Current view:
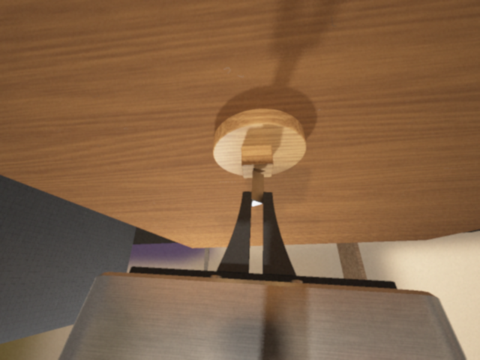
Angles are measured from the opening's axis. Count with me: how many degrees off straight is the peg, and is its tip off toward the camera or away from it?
11.5 degrees, away from the camera.
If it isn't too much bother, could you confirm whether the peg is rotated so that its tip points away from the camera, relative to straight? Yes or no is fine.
Yes
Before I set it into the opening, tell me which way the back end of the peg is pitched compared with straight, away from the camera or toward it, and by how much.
Toward the camera by 11.5°
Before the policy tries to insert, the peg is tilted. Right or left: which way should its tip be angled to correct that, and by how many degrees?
Left, 3.7 degrees
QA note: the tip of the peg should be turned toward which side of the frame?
Left
